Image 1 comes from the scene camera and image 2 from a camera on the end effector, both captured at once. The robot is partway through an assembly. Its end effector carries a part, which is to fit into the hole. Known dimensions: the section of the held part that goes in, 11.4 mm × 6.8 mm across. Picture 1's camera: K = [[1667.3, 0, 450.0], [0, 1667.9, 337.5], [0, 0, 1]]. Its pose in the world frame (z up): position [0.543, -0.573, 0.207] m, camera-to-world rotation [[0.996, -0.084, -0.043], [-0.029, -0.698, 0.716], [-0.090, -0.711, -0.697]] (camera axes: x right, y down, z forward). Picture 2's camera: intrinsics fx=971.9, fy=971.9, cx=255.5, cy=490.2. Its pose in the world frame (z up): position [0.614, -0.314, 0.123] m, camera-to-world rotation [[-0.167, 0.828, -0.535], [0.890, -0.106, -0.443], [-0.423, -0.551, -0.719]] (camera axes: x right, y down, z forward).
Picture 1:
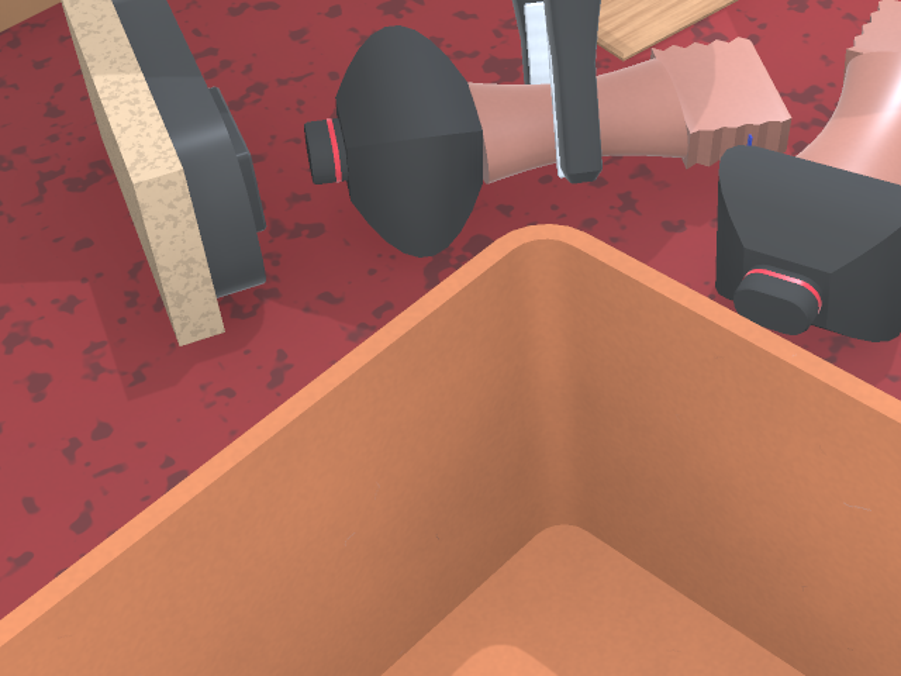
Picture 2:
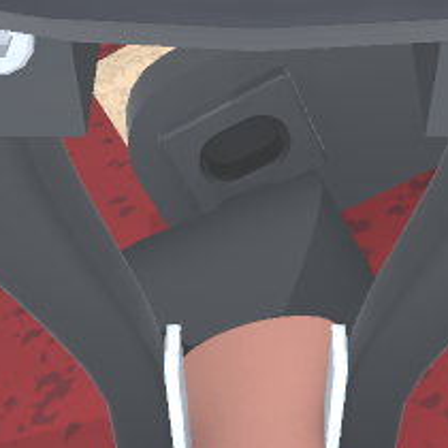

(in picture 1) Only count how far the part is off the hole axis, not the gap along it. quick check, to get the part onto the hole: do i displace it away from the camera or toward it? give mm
toward the camera, 0.8 mm

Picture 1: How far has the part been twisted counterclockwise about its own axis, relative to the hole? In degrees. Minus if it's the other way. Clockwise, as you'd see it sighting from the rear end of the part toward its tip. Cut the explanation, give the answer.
2

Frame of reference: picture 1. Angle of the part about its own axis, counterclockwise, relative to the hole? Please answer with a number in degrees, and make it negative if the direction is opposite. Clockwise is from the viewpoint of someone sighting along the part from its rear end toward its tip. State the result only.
2

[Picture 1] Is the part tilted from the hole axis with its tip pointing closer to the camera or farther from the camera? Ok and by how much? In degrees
6 deg farther

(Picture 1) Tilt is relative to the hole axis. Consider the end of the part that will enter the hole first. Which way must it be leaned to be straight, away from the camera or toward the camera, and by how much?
Toward the camera, 6°

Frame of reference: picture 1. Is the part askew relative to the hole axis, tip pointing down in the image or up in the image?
Up

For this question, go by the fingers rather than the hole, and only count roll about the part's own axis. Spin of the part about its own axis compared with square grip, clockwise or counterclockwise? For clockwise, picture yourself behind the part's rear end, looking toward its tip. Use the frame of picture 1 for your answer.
Counterclockwise

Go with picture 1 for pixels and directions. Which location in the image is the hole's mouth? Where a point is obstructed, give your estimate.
(242, 157)

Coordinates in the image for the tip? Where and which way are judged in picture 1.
(308, 153)

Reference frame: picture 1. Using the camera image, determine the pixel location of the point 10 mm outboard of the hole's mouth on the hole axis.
(304, 138)

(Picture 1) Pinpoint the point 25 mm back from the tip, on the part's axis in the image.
(467, 133)

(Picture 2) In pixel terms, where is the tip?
(255, 207)

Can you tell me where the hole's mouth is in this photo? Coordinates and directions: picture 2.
(244, 152)

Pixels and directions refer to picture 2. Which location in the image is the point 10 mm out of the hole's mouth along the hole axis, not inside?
(254, 191)

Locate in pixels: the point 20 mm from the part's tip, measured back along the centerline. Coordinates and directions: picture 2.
(255, 317)

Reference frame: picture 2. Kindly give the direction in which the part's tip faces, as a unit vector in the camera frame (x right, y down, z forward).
[0.00, -0.84, 0.55]

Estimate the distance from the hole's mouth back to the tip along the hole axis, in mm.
10.0

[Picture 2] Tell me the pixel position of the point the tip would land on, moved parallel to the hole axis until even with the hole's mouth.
(246, 168)

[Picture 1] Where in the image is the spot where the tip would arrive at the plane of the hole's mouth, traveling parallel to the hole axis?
(246, 172)

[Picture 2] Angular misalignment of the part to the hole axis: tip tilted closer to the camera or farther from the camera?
Closer

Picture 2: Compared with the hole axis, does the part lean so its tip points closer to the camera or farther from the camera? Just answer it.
Closer
